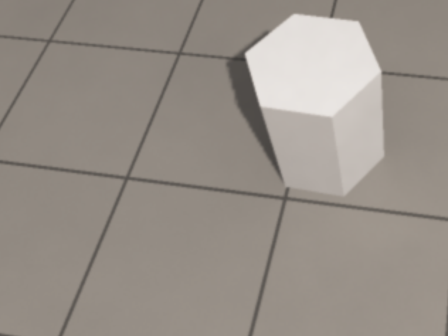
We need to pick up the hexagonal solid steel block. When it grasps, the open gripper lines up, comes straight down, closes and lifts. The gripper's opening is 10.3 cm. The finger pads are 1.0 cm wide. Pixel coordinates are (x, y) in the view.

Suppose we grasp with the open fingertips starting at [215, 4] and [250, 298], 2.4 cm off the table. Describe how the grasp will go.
The fingers miss it, and close on air.
